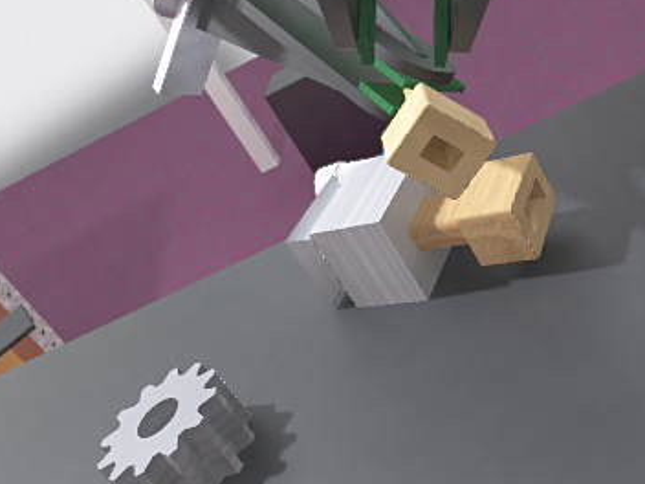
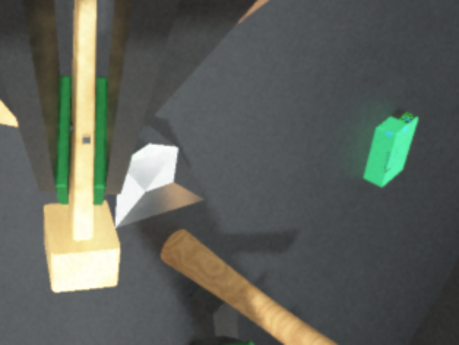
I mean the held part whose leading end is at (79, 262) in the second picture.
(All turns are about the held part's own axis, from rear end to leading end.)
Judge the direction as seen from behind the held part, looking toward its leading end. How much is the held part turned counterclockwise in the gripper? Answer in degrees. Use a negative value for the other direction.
10.3

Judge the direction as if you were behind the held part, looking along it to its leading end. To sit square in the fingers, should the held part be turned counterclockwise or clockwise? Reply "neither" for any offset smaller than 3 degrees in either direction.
Clockwise

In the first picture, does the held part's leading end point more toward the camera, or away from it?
Toward

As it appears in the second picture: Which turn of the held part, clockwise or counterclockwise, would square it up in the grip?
Clockwise

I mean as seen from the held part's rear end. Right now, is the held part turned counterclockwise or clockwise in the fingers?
Counterclockwise
